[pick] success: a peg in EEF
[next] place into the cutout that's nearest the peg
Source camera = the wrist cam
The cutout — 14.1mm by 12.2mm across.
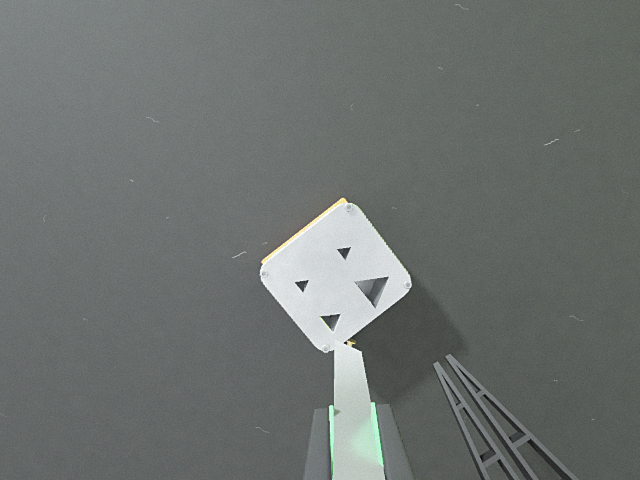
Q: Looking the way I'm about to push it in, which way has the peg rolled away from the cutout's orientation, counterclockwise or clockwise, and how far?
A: Clockwise, 33°.
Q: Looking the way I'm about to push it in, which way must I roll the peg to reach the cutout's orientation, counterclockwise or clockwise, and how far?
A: Counterclockwise, 33°.
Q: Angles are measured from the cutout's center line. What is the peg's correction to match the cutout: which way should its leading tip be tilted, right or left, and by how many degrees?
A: Left, 4 degrees
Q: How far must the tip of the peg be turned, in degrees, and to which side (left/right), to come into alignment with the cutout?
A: 4 degrees, left
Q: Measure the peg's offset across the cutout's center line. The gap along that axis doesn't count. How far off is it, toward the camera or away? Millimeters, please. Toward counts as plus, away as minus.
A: +9.3 mm
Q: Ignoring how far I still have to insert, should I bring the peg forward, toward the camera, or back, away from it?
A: I should bring it back.
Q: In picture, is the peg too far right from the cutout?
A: Yes
